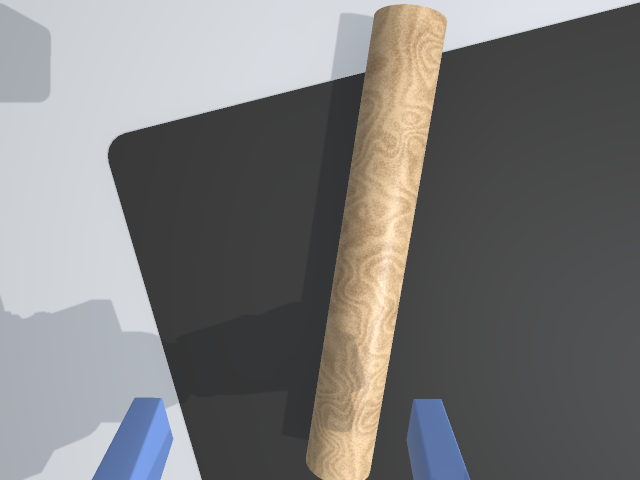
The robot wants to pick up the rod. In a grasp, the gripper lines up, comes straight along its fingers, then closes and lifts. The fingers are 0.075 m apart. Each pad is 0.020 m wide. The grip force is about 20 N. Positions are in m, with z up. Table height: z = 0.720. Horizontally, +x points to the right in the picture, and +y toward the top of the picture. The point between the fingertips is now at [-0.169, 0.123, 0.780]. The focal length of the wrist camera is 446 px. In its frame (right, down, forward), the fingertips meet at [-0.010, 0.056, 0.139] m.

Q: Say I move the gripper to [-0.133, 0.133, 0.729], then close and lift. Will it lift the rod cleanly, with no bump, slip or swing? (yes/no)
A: yes

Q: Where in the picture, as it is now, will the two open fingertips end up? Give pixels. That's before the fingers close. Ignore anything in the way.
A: [295, 334] and [473, 335]

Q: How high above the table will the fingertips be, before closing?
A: 0.009 m

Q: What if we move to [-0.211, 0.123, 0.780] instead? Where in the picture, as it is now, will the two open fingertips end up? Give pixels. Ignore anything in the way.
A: [34, 419] and [275, 420]
